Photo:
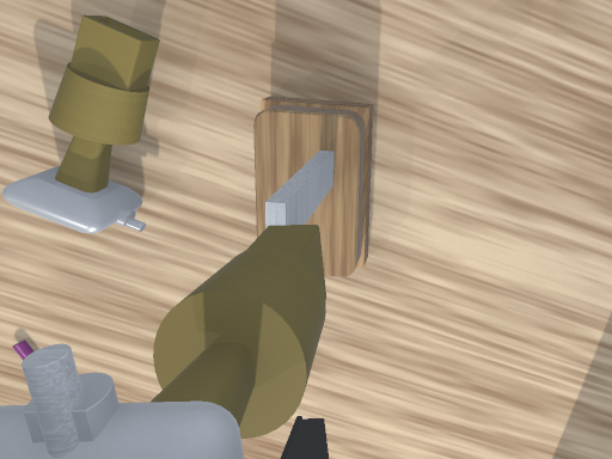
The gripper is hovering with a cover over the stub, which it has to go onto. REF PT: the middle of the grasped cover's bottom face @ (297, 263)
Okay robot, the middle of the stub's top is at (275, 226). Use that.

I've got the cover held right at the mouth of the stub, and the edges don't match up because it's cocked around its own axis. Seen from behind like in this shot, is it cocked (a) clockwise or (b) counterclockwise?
b

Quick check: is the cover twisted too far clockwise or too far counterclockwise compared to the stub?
counterclockwise

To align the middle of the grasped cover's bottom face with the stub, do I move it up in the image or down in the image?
Up

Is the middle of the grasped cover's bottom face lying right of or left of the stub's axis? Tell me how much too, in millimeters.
Right, 8.2 mm

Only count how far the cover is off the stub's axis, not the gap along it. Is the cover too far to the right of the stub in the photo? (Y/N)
Y
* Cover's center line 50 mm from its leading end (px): (212, 396)
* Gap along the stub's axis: 9.2 mm
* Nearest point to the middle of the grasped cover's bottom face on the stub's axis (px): (264, 239)
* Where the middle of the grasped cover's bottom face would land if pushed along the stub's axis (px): (307, 248)
